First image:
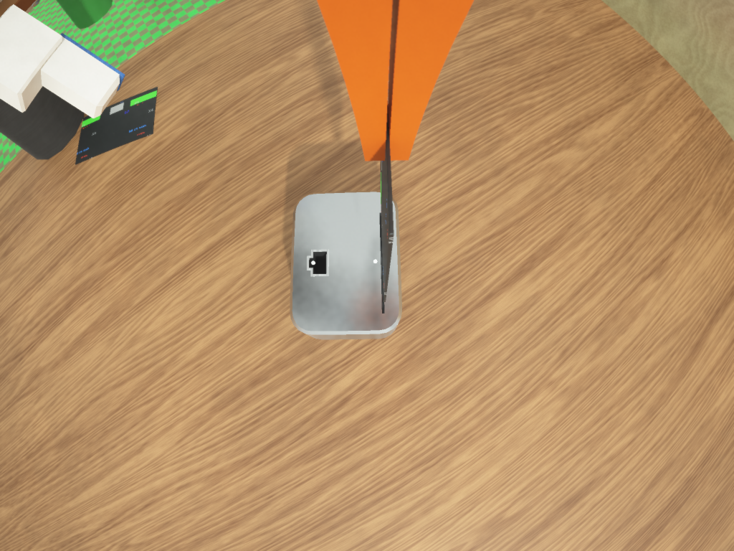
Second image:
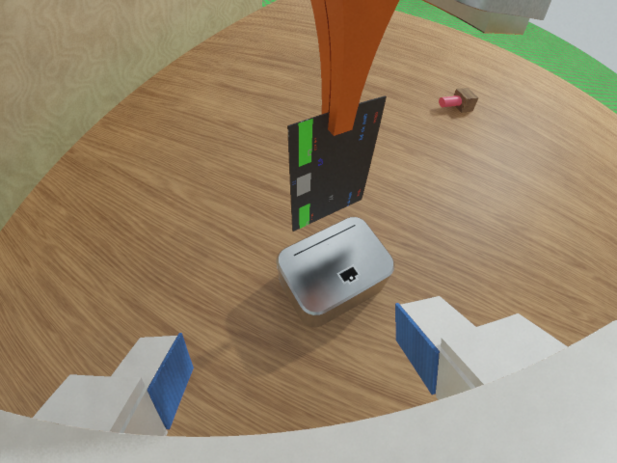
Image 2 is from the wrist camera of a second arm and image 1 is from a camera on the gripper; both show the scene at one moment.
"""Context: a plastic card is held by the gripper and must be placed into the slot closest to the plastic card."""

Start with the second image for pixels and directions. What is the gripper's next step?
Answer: It's lined up and straight, so push it straight in.
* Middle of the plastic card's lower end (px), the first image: (382, 240)
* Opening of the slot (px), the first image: (381, 261)
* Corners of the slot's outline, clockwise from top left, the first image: (379, 214), (381, 214), (384, 311), (381, 311)
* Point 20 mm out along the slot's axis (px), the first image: (382, 250)
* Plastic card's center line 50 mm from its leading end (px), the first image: (384, 191)
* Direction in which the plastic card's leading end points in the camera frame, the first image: [0.03, 0.23, 0.97]
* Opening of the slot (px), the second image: (325, 239)
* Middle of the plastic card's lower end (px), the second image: (328, 214)
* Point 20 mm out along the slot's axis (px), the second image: (327, 225)
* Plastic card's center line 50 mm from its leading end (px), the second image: (334, 162)
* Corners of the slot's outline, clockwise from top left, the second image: (294, 254), (353, 224), (354, 226), (295, 255)
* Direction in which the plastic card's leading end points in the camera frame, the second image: [-0.02, 0.52, 0.85]
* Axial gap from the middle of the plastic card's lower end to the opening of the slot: 34 mm
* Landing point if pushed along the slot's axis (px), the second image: (325, 239)
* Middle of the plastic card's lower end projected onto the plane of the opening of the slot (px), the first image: (381, 261)
